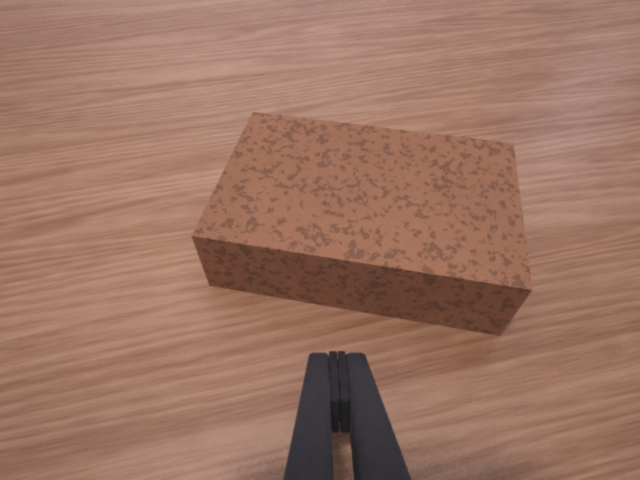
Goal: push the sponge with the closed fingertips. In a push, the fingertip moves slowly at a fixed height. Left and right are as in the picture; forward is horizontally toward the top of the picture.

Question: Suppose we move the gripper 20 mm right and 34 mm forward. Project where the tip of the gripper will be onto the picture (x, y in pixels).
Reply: (395, 265)

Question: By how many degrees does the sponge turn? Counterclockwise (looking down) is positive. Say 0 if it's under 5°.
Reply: 16

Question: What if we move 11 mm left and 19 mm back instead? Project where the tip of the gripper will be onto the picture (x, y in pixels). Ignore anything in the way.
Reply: (293, 436)

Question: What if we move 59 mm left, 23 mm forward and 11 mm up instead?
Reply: (133, 275)
